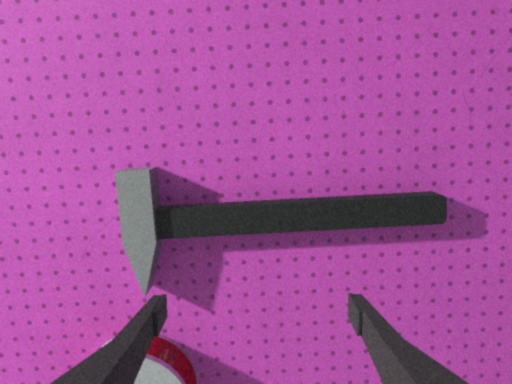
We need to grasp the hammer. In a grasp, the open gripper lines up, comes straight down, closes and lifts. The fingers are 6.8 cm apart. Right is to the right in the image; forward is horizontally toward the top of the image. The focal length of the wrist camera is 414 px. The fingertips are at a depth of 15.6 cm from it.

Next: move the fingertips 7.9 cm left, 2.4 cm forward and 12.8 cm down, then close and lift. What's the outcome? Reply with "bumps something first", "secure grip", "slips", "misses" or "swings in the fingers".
secure grip

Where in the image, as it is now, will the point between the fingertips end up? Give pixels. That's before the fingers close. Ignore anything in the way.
(138, 189)
